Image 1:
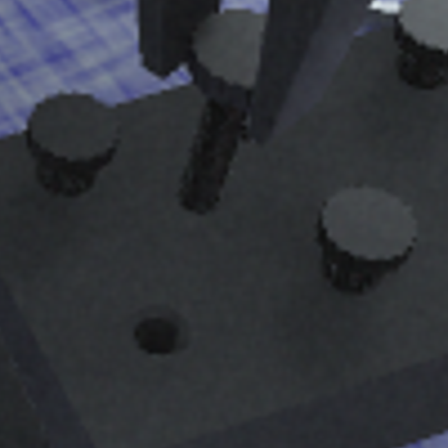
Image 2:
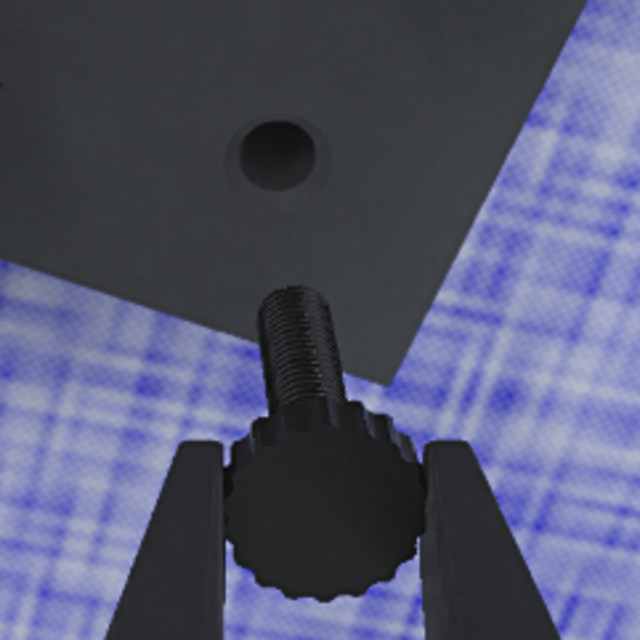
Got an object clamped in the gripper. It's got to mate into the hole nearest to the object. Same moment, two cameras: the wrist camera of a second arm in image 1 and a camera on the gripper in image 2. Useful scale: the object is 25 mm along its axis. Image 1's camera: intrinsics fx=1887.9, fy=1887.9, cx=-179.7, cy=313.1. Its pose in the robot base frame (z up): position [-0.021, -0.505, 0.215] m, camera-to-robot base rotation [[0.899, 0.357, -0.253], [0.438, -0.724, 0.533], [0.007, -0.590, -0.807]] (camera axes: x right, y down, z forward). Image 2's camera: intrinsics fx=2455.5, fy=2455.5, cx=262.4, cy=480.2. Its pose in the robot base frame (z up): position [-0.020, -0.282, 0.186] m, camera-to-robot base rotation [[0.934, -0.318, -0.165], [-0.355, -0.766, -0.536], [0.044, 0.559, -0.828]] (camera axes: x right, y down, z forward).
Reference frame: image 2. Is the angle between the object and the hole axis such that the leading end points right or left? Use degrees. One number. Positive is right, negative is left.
-2

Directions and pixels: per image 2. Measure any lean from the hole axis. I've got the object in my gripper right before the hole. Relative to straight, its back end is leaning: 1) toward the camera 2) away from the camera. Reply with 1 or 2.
1

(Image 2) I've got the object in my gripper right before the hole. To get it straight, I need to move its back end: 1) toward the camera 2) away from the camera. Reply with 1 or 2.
2

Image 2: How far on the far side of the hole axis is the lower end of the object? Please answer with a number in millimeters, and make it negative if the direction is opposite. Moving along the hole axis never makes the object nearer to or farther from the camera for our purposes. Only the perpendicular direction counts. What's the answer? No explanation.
-1.2
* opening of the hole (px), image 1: (159, 331)
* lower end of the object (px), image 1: (197, 199)
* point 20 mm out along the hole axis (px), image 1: (185, 231)
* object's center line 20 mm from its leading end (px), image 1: (237, 77)
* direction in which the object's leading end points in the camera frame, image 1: [-0.06, 0.60, 0.80]
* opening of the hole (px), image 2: (278, 162)
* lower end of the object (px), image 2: (293, 317)
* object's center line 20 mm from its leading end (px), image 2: (319, 474)
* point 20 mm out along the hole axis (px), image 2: (292, 296)
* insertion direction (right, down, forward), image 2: [-0.04, -0.56, 0.83]
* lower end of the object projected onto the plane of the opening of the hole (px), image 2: (275, 147)
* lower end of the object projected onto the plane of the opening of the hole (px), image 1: (164, 324)

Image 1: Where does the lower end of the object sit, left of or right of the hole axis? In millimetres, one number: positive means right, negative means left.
0.4
